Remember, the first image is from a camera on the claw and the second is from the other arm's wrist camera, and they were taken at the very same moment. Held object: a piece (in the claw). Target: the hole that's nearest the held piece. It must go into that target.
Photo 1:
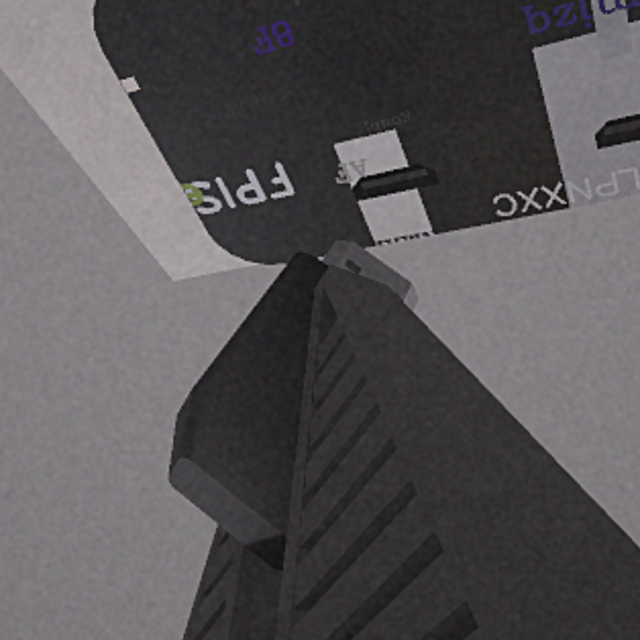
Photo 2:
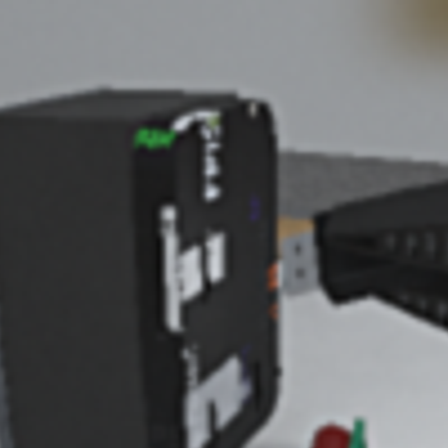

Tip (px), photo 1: (376, 270)
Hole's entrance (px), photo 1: (393, 181)
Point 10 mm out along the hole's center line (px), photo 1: (392, 221)
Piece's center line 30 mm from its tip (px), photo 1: (273, 443)
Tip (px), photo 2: (284, 270)
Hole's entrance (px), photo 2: (204, 272)
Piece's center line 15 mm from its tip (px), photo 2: (347, 253)
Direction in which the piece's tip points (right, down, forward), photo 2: [-0.96, 0.26, 0.07]
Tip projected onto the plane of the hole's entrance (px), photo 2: (204, 263)
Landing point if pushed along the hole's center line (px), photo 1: (380, 184)
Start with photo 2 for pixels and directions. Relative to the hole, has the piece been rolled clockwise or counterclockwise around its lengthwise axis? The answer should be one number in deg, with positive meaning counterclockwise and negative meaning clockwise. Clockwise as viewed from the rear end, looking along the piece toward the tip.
-44.5
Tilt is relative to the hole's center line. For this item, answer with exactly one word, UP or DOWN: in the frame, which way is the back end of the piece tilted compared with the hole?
UP
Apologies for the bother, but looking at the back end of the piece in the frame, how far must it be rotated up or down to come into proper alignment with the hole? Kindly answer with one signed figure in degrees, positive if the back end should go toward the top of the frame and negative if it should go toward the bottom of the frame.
-19.3°
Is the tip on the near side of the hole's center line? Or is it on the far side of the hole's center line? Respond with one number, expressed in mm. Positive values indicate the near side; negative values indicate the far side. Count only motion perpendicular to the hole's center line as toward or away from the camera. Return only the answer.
0.6
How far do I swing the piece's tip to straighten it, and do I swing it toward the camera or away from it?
3.6°, away from the camera
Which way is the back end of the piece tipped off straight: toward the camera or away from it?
The back end is tipped away from the camera.
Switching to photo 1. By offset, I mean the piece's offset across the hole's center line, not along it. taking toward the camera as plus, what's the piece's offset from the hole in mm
-0.7 mm
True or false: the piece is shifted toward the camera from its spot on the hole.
False
